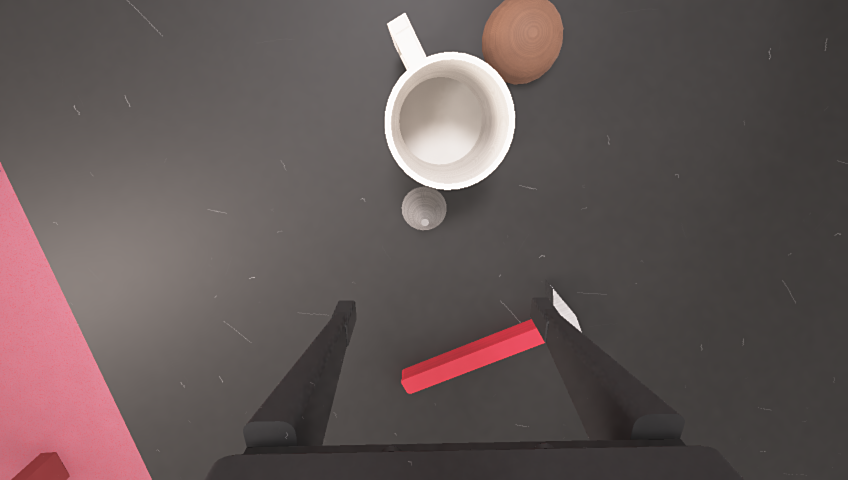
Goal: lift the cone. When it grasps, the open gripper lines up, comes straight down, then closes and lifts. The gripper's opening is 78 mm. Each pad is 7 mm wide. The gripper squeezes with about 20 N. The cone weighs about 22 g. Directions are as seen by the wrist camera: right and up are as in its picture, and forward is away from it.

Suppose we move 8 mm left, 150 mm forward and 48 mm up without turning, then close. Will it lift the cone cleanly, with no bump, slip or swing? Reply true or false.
true
